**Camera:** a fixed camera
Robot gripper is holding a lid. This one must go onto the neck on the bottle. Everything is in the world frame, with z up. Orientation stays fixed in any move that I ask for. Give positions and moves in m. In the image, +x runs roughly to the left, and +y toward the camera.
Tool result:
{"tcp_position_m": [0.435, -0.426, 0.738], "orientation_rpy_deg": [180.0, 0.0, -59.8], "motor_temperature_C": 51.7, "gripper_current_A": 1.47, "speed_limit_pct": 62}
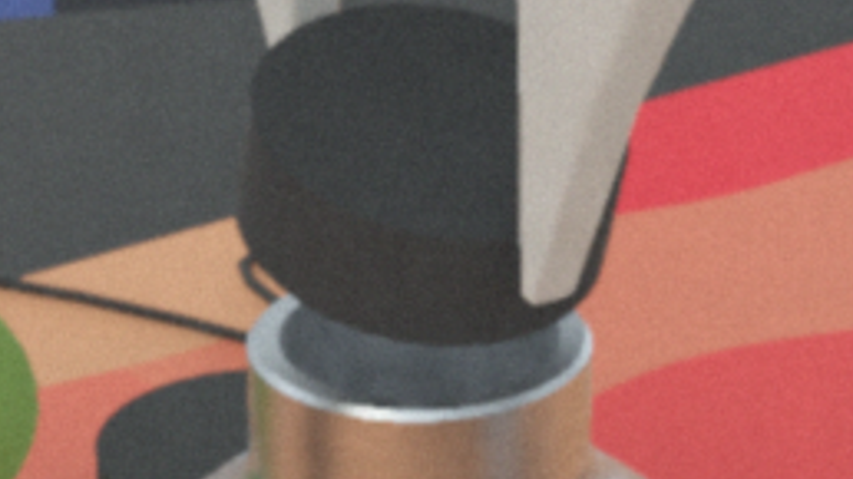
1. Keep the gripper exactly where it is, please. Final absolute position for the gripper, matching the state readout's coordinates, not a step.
[0.435, -0.426, 0.738]
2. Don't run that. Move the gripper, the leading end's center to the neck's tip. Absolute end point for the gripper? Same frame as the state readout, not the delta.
[0.435, -0.418, 0.727]
